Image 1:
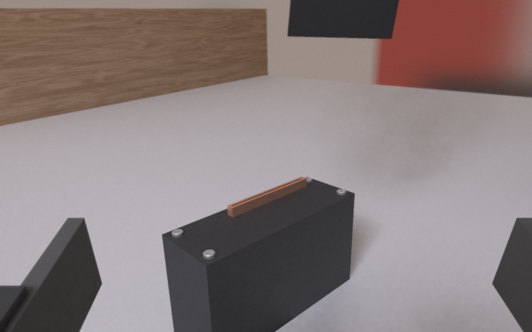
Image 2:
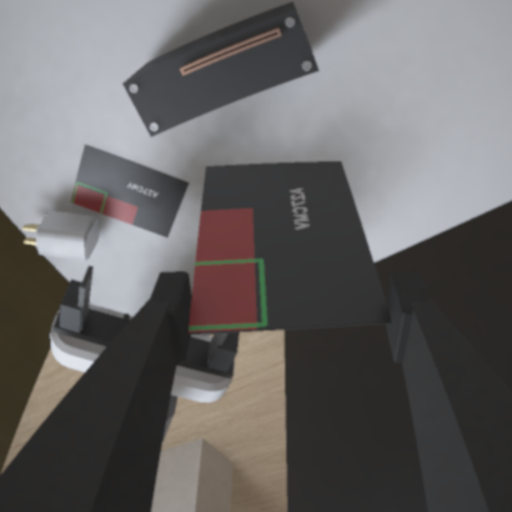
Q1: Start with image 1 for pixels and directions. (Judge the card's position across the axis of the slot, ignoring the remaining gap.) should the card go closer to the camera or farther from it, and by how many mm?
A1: farther from the camera, 17 mm
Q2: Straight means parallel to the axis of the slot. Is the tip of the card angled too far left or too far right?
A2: Too far left
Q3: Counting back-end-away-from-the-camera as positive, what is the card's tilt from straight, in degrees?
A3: -4 degrees
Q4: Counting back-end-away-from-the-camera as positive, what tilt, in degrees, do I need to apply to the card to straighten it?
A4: 4 degrees
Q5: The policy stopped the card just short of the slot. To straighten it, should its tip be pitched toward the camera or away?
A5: Its tip should be pitched toward the camera.
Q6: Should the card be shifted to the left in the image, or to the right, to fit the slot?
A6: It should be shifted to the left.
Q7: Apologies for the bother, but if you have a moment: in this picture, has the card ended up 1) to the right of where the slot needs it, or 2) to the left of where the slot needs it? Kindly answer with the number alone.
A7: 1
